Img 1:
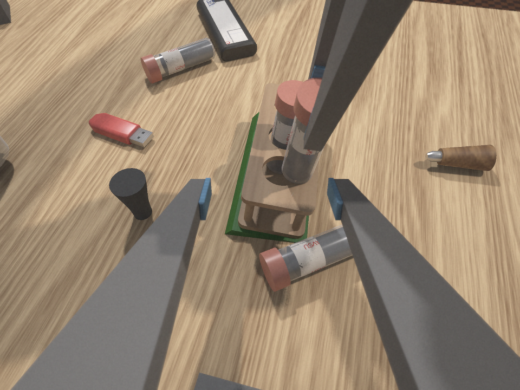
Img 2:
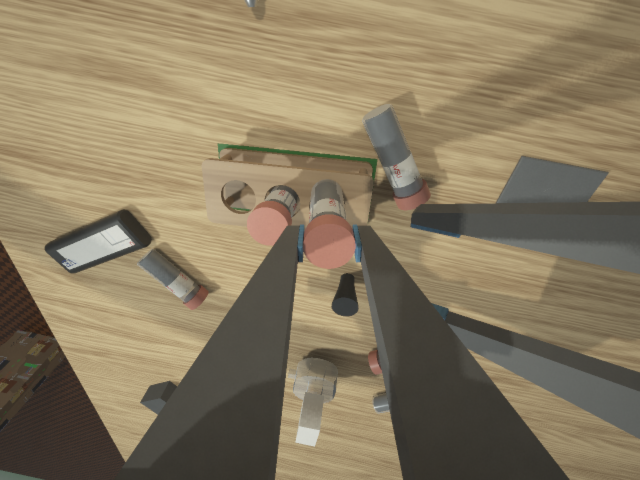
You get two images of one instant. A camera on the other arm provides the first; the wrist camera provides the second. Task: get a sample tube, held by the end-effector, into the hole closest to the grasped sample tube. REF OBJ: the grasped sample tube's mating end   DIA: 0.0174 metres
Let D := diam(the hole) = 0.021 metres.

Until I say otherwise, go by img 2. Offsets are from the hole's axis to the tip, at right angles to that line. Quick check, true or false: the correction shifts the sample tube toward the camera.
False

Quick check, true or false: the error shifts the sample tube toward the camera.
True

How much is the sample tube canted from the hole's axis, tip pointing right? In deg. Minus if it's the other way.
-7.0

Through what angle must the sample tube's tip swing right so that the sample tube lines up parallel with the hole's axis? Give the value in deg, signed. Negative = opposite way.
+7.0

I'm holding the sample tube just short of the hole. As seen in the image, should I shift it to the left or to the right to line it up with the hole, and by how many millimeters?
To the right, 2.5 mm

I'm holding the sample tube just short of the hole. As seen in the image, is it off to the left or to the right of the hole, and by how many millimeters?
To the left, 2.5 mm
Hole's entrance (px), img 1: (281, 170)
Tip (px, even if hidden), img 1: (297, 170)
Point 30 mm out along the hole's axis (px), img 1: (291, 131)
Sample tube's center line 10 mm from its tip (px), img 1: (300, 160)
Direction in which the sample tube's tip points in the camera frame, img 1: [-0.09, 0.47, 0.88]
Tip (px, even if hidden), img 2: (326, 193)
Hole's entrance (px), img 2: (327, 207)
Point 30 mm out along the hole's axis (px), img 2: (321, 231)
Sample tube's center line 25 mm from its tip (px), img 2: (327, 212)
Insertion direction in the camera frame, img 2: [0.12, -0.47, 0.87]
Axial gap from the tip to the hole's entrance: 0.11 cm
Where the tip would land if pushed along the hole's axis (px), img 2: (326, 192)
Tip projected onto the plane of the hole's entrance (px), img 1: (296, 172)
